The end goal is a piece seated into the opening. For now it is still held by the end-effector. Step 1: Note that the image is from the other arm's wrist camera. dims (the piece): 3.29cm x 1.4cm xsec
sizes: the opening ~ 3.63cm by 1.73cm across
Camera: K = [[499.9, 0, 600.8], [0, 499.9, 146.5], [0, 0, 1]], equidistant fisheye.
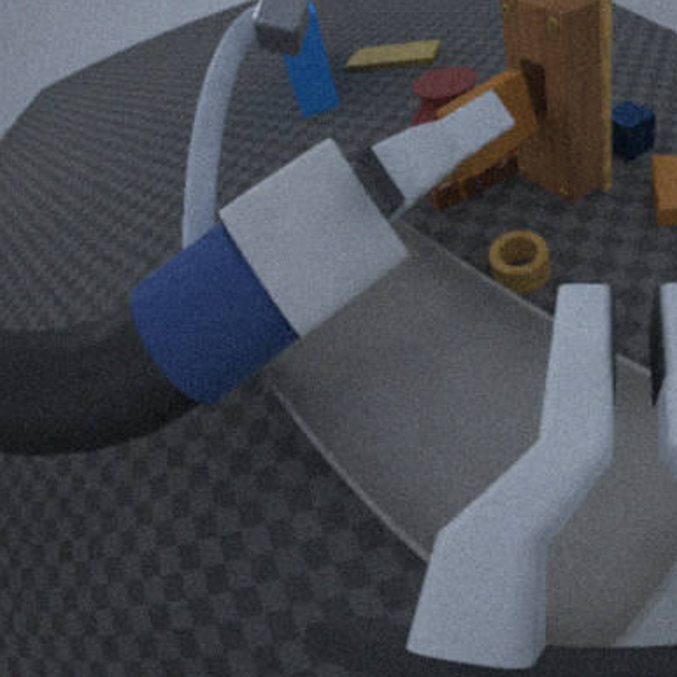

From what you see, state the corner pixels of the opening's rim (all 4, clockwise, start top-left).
(520, 56), (544, 65), (549, 129), (526, 118)
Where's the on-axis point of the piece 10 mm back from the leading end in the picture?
(509, 108)
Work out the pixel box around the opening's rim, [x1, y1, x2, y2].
[520, 56, 549, 129]
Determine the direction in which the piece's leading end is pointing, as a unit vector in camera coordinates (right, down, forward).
[0.54, -0.48, 0.69]
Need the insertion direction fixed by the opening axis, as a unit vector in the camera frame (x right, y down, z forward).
[0.65, -0.44, 0.62]
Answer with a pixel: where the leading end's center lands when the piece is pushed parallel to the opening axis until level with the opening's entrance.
(528, 96)
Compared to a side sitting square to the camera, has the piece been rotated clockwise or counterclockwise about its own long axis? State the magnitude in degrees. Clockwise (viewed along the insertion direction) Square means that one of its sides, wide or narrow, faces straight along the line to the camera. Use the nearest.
Clockwise, 24°
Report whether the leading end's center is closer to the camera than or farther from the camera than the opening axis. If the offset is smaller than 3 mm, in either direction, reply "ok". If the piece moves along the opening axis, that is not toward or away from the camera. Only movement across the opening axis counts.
Farther
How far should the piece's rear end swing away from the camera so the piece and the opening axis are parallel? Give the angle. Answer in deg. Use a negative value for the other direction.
6
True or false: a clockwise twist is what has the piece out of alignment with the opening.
False
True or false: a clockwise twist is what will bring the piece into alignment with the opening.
True
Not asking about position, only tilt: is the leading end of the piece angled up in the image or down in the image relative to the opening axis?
Up
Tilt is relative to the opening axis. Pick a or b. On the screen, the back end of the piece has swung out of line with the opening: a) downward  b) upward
a
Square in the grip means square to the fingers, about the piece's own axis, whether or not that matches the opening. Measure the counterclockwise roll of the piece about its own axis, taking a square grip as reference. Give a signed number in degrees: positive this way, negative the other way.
-29
